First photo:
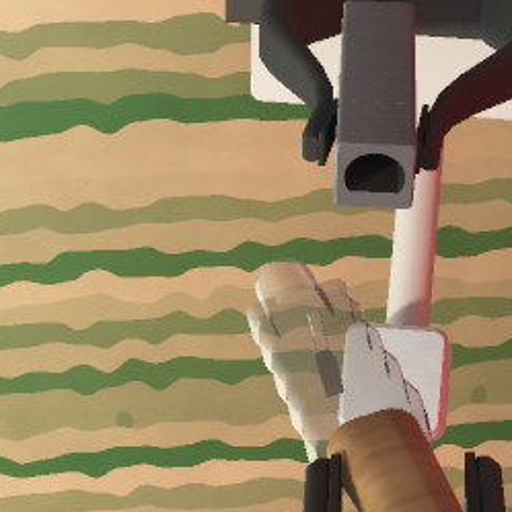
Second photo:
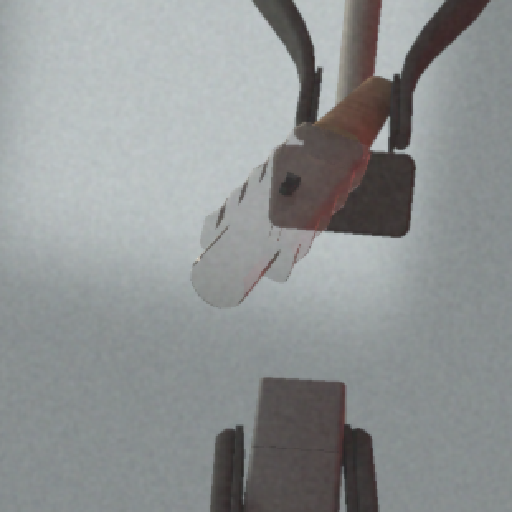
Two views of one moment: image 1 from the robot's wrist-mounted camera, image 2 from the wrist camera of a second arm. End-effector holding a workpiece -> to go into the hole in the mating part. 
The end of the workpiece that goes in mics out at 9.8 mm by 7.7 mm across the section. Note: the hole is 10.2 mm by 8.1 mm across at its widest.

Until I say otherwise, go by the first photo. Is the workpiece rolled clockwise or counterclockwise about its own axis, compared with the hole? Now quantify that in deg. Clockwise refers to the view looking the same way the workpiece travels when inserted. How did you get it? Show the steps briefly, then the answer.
Across its tip, its midline runs from (257, 292) to (310, 276)
Matched to the hole, that would run from (257, 287) to (311, 281)
So it's rolled about 12° counterclockwise
Final answer: counterclockwise, 12°
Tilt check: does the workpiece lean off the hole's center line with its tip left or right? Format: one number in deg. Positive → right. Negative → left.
-15
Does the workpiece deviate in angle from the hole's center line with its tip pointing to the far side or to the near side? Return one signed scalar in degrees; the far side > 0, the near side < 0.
21
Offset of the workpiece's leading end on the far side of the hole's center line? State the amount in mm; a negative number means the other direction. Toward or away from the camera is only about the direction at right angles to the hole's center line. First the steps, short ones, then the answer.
The first photo: tip at (284, 284), hole at (374, 178)
The second photo: tip at (217, 282), hole at (303, 400)
Let g be the gap along the axis, d the offset away from the first photo's camera, and s the offset to the right in the first photo
s ≈ -13.9 mm
In the first photo it looks 17.9 mm out along the axis: 0.61 g + 0.79 d + 0.04 s = 17.9
In the second photo it looks 16.9 mm out along the axis: 0.85 g + 0.52 d + 0.05 s = 16.9
Solving: g = 12.1 mm, d = 14.0 mm
Final answer: 14.0
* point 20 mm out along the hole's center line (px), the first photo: (373, 257)
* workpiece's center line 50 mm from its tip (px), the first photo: (364, 426)
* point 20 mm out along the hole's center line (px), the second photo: (313, 300)
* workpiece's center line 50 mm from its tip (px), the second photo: (324, 158)
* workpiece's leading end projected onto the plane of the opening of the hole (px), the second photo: (206, 345)
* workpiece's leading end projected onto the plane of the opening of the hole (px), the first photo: (288, 237)
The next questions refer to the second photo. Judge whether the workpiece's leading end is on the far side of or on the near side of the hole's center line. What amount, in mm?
near side, 11.9 mm
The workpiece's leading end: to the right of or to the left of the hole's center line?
left
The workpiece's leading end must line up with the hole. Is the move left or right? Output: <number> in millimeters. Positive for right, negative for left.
16.0
